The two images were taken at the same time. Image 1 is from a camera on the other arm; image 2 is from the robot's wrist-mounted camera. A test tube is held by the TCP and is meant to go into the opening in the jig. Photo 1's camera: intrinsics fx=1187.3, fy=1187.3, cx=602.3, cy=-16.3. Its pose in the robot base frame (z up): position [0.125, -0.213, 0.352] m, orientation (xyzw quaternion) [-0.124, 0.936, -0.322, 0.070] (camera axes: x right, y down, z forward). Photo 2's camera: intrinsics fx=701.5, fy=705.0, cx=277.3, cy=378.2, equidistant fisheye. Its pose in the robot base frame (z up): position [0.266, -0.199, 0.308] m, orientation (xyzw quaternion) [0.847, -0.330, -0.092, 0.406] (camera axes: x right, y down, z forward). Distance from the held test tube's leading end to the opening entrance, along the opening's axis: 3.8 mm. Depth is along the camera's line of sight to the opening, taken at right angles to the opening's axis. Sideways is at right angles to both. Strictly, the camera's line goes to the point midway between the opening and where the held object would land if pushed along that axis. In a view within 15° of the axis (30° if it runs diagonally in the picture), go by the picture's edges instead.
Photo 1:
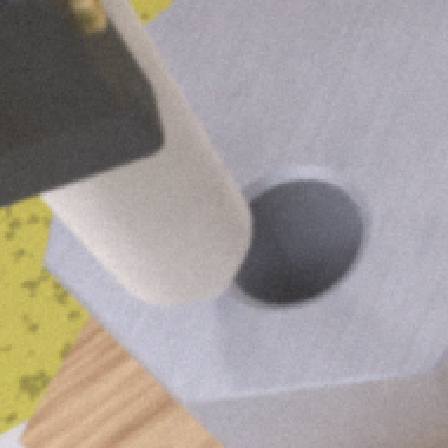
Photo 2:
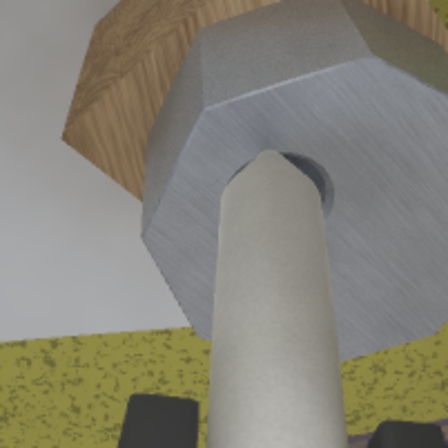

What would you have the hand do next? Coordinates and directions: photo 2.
Tilt the test tube's rear end 5.2° right, pivoting on its tip. Move the test tube 15 mm away from the camera. Then push it straight in.
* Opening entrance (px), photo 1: [291, 234]
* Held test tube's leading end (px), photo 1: [214, 282]
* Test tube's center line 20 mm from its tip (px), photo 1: [180, 236]
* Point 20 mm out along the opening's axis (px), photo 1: [260, 179]
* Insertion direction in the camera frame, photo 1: [0.05, 0.62, 0.78]
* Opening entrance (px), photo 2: [279, 200]
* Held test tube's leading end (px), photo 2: [269, 159]
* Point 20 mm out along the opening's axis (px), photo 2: [289, 249]
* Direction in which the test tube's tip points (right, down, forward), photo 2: [-0.02, -0.76, 0.65]
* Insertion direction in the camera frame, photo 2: [-0.11, -0.75, 0.65]
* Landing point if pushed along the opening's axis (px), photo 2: [268, 151]
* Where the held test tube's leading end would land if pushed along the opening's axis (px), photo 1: [221, 291]
